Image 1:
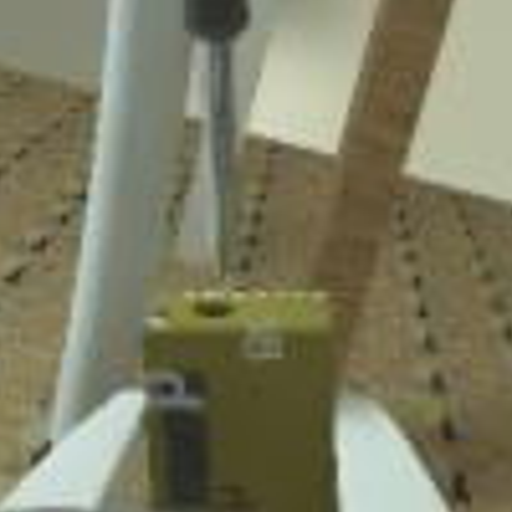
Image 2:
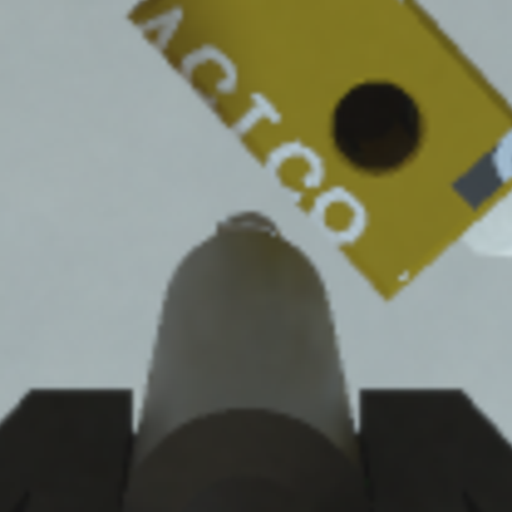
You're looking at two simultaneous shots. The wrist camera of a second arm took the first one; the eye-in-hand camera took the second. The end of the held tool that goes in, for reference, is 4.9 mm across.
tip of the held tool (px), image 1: (224, 281)
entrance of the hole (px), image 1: (215, 308)
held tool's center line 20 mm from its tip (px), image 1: (220, 148)
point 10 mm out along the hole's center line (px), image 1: (213, 239)
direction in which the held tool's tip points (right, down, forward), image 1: [0.00, 0.92, 0.38]
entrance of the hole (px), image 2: (376, 125)
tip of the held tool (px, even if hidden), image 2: (246, 235)
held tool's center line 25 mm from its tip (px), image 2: (246, 284)
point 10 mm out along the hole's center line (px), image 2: (383, 137)
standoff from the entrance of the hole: 0.2 mm
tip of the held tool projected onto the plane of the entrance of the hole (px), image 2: (246, 235)
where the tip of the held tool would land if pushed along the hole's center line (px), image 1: (224, 282)
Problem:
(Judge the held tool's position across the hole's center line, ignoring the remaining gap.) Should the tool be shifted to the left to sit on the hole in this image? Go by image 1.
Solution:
Yes
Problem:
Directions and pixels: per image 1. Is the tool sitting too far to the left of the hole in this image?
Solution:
No
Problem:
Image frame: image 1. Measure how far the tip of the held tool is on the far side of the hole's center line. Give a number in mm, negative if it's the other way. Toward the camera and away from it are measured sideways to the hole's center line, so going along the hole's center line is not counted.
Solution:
11.4
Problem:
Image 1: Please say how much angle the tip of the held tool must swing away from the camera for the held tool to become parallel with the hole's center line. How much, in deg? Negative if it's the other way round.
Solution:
0
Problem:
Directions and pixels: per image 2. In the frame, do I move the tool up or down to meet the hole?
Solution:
up
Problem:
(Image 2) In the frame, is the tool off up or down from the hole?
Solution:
down
